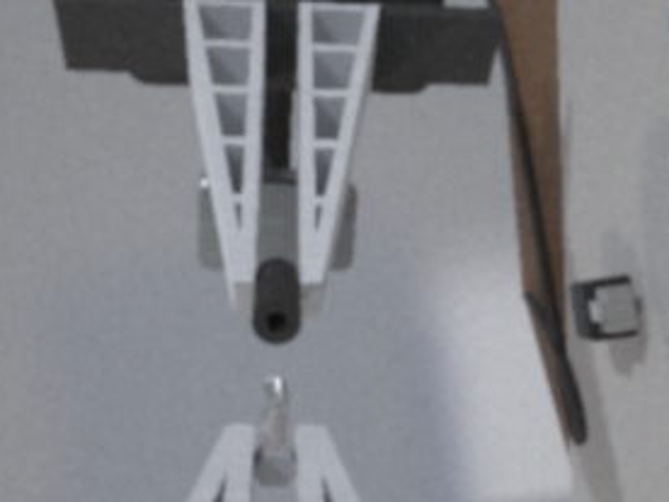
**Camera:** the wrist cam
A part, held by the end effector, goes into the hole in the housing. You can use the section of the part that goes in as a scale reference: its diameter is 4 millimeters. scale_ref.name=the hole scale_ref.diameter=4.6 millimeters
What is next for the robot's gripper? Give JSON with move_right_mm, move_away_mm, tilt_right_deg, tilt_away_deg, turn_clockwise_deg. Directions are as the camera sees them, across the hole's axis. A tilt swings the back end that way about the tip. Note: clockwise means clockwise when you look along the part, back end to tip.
{"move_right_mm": 0.0, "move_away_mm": 0.0, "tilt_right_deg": 0, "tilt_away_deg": 0, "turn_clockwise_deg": 0}
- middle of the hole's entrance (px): (276, 322)
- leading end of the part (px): (275, 386)
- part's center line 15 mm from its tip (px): (275, 434)
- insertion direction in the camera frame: [-0.05, -0.45, 0.89]
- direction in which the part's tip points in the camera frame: [-0.06, -0.45, 0.89]
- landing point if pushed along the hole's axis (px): (276, 322)
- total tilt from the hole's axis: 0°
